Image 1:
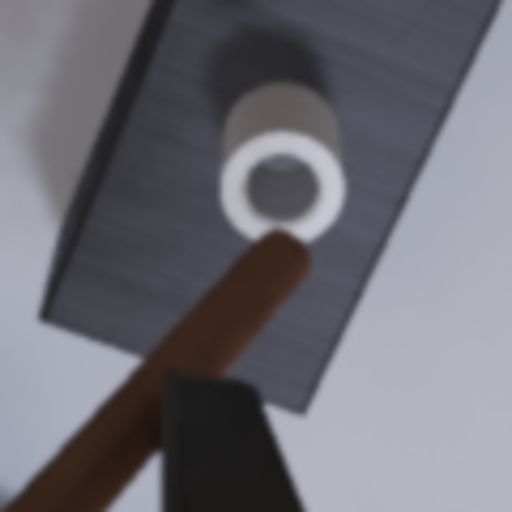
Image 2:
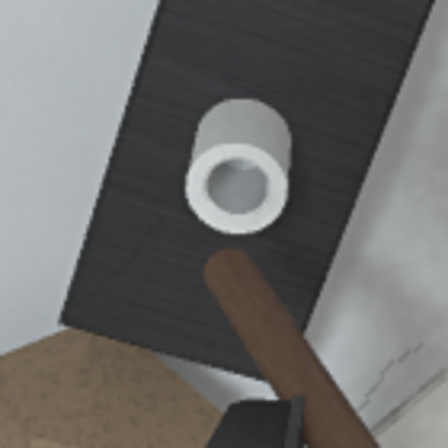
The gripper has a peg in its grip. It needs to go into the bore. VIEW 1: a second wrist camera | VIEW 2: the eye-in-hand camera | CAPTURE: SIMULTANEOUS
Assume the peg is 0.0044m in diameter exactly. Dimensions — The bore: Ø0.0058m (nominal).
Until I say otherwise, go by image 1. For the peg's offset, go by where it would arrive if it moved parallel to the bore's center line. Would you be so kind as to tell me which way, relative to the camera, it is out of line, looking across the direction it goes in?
Toward the camera
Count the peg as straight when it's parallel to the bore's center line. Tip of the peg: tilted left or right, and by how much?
Right by 19.9°
